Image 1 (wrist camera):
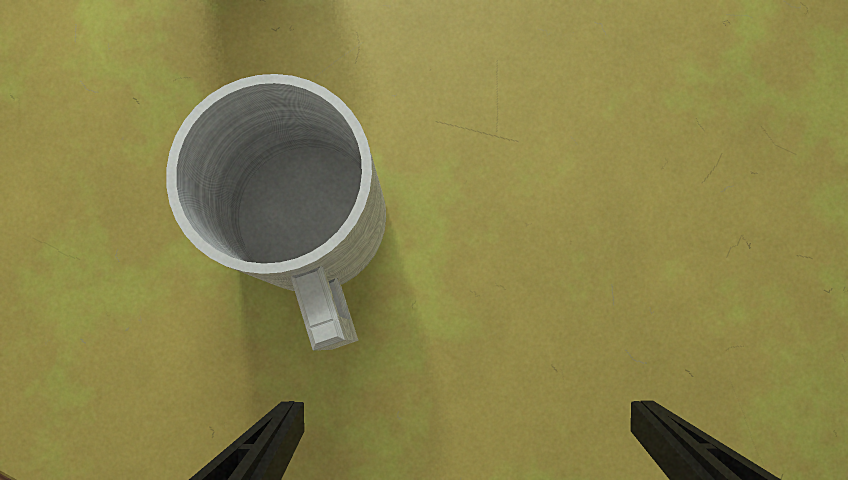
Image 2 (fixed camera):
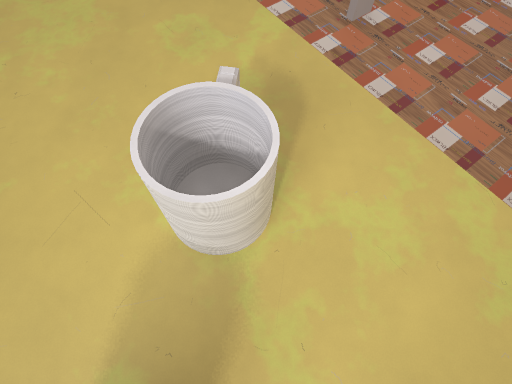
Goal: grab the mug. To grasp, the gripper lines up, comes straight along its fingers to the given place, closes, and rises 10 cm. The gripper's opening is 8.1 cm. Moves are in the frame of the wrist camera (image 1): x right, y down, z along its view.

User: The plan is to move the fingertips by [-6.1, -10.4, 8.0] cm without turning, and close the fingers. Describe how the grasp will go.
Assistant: It slips out as the fingers close.
